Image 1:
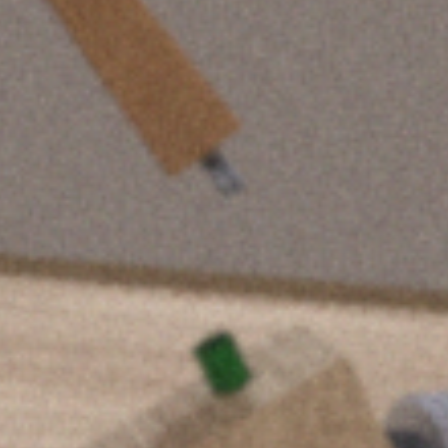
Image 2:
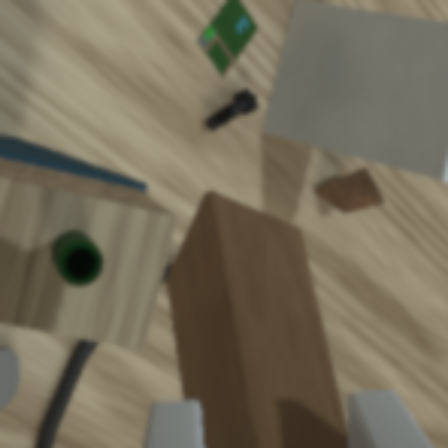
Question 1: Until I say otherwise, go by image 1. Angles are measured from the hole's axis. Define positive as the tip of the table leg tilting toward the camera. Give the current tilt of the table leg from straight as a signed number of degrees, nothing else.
-12
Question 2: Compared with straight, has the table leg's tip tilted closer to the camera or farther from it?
Farther from the camera.
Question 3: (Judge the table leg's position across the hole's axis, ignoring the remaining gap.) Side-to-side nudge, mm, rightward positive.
-20.2 mm
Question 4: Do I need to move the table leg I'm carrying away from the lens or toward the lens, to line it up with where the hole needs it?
I need to move it toward the lens.
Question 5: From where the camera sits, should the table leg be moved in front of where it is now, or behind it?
in front
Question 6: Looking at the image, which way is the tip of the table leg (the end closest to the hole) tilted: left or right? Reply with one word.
right
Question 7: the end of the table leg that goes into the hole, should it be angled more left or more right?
left
